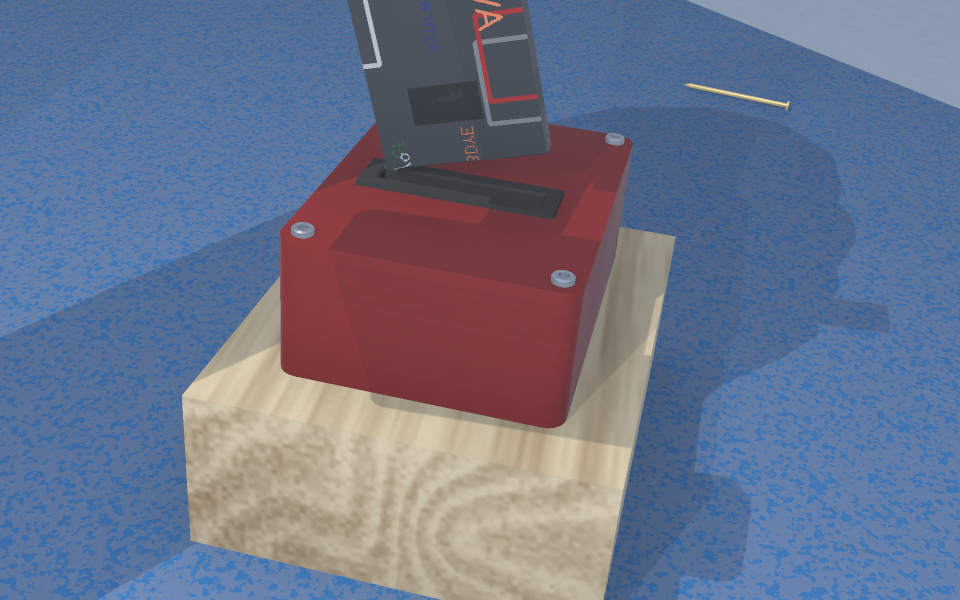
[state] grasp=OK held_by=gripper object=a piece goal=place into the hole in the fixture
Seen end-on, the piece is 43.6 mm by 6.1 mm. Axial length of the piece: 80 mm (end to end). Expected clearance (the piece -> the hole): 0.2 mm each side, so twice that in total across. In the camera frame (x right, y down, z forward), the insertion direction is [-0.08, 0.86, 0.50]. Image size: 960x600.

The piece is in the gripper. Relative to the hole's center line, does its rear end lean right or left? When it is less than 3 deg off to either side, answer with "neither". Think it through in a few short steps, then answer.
Bottom at (468, 157)
30 mm back along its center line: (445, 45)
If it were straight, that would be at (477, 46)
The difference has a component of 31.7 px left
At about 4.01 px/mm, that's 31.7 / 4.01 = 7.9 mm
Its rear end leans asin(7.9 / 30) = 15° that way, so its bottom points right
=> Left
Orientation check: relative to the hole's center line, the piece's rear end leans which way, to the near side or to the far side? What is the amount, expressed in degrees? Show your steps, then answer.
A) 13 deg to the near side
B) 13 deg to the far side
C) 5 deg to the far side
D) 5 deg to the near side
If it were straight, the piece would be seen about 66° from end-on
It's seen about 71° from end-on
Its rear end leans 71 - 66 = 5° to the far side, so its bottom points to the near side
=> C
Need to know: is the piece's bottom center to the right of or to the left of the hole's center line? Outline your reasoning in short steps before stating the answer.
Bottom at (468, 157), hole at (460, 185)
Gap along the axis ≈ 8.2 mm
Pushed straight in, it lands at (466, 186)
Its miss has a component of 5.3 px right
Scale that way ≈ 3.77 px/mm
Offset = 5.3 / 3.77 = 1.4 mm
=> Right
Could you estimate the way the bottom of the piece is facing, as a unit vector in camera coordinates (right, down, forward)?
[0.18, 0.88, 0.43]
